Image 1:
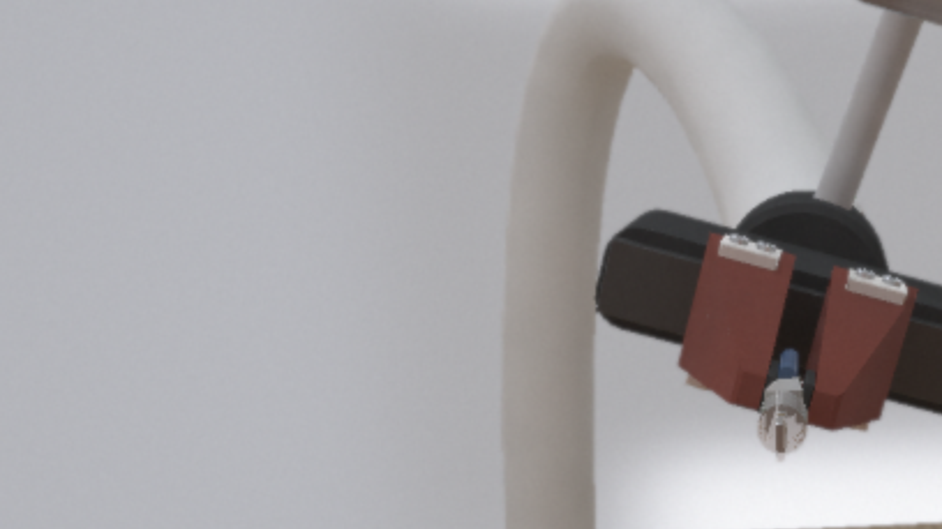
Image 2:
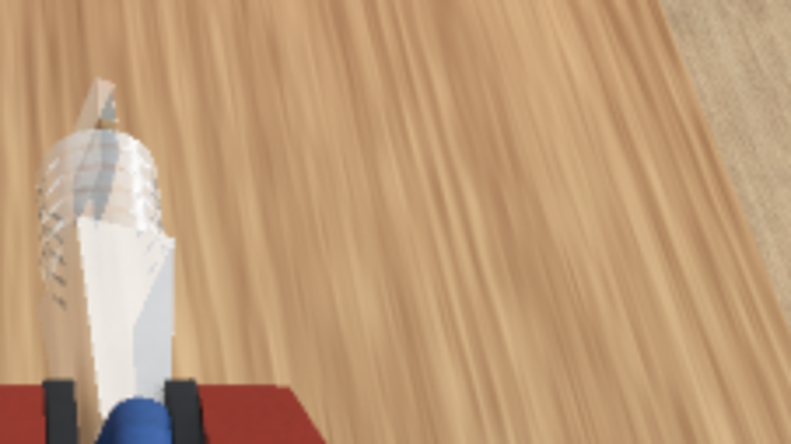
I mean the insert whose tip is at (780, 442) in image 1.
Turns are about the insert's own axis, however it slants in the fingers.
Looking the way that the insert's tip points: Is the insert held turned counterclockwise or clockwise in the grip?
Clockwise

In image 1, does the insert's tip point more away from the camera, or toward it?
Toward
